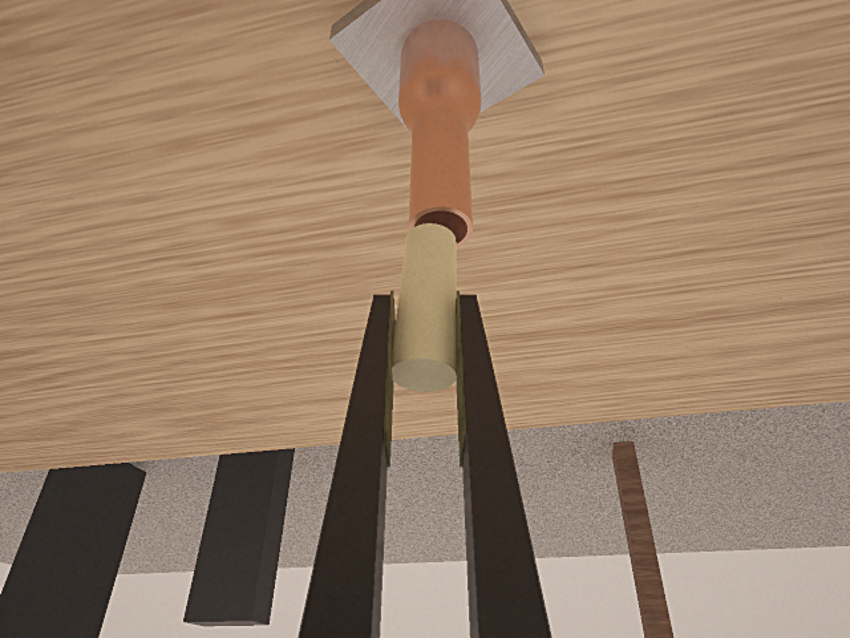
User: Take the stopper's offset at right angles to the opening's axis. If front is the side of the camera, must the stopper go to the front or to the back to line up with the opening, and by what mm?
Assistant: To the back, 1.7 mm.

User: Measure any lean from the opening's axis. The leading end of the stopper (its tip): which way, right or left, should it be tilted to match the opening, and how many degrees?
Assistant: Left, 2°

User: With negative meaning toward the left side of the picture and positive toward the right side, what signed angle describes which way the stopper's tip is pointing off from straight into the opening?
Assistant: +2°

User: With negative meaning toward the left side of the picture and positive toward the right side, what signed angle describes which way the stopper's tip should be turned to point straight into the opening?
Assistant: -2°

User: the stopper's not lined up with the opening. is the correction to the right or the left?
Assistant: to the right

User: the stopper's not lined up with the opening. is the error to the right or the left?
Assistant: to the left
